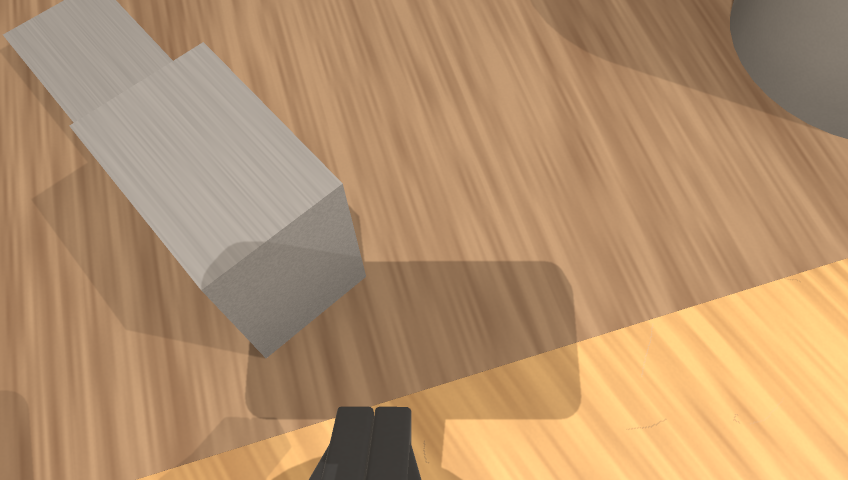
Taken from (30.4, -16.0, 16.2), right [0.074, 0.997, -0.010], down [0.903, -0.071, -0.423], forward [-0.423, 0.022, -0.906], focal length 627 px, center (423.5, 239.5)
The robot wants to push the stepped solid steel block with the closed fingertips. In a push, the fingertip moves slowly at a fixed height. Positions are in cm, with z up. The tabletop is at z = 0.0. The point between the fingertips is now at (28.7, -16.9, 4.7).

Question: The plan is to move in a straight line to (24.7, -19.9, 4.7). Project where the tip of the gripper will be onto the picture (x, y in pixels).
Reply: (221, 235)

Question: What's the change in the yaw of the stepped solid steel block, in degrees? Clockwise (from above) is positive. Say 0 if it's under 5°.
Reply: 0

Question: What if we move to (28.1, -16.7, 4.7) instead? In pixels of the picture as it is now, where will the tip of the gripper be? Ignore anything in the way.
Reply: (385, 392)

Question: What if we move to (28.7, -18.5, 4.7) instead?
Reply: (286, 433)
